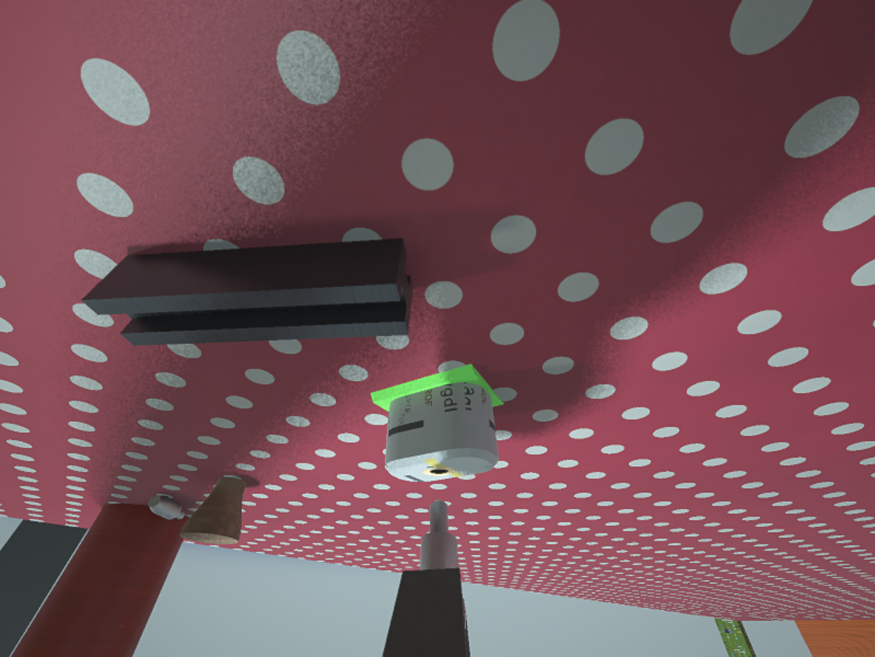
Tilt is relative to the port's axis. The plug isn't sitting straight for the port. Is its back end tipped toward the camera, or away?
Toward
